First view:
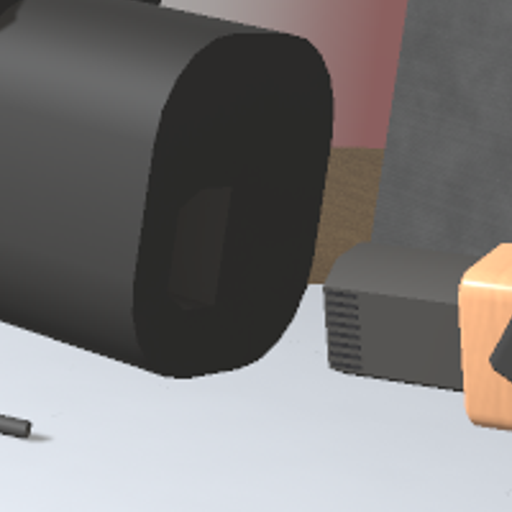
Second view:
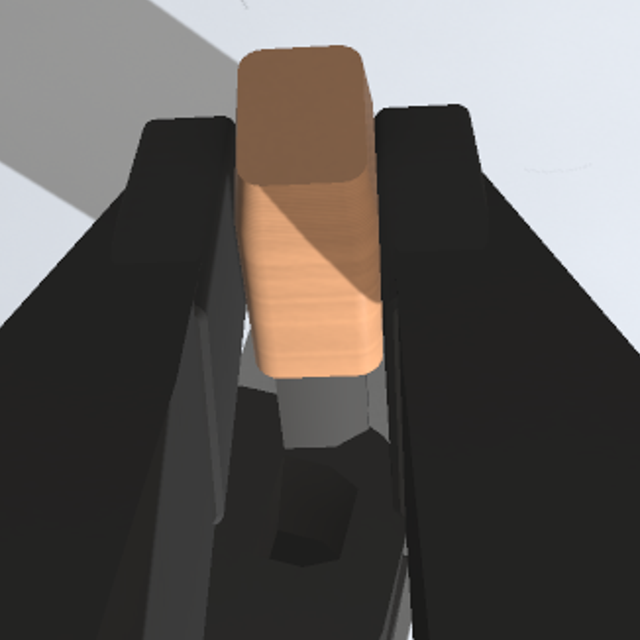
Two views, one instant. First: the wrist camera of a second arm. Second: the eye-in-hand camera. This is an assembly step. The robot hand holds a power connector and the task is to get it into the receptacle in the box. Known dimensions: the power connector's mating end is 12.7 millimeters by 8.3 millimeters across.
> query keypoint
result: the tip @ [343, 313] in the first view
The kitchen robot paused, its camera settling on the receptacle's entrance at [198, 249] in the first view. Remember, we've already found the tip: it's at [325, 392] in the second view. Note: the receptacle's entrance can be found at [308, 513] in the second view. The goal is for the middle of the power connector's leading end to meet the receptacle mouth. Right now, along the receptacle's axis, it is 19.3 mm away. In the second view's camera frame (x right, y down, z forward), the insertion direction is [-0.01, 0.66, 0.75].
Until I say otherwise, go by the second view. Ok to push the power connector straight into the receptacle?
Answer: No. Tilt the power connector's tail end 6° to the right and 6° away from the viewer, pivoting on its tip. Turn it 14° clockwise, as seen from its tail end. Move the power connector 2 mm toward the viewer. Then slide it straight in.
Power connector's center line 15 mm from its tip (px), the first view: [477, 331]
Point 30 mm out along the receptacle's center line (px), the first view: [435, 318]
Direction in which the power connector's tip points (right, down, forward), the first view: [-0.85, -0.05, 0.53]
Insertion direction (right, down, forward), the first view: [-0.79, -0.16, 0.60]
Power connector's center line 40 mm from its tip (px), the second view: [303, 139]
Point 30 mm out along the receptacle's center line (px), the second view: [327, 343]
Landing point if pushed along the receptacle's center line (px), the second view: [313, 497]
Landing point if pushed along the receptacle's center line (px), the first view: [195, 268]

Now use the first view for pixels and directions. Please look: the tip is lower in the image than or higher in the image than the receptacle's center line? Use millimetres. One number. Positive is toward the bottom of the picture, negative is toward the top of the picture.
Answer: 2
